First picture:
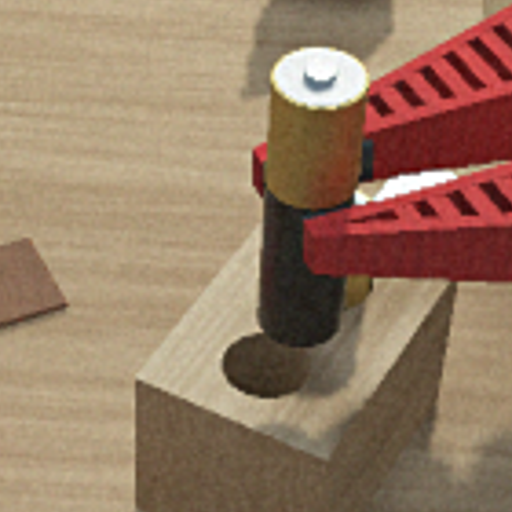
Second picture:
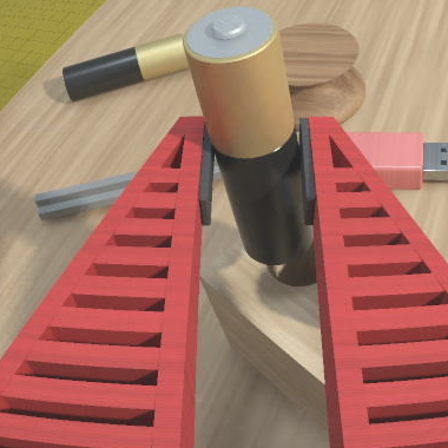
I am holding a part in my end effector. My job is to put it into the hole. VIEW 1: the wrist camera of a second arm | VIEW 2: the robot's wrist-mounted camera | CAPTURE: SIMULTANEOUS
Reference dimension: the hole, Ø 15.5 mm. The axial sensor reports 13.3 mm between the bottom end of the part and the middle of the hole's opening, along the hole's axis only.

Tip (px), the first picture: (299, 318)
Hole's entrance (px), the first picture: (266, 365)
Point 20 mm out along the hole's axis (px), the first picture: (272, 281)
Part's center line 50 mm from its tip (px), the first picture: (320, 76)
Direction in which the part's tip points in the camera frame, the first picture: [0.00, 0.66, 0.76]
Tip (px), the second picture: (278, 237)
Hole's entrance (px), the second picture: (301, 256)
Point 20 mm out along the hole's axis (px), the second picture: (289, 199)
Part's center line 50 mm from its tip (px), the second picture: (229, 30)
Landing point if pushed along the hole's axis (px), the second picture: (287, 273)
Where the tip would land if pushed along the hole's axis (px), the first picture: (294, 373)
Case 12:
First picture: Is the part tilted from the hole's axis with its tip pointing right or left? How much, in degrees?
0°
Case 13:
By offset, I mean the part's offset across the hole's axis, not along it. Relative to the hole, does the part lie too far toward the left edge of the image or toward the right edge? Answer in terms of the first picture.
It lies too far toward the right edge.
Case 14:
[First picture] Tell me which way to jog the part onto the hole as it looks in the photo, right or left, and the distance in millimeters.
Left, 4.9 millimeters
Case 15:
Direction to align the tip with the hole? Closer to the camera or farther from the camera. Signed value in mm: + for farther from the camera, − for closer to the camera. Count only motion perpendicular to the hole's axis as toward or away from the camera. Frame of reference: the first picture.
1.4
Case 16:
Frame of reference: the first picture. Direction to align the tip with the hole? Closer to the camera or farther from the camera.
Farther
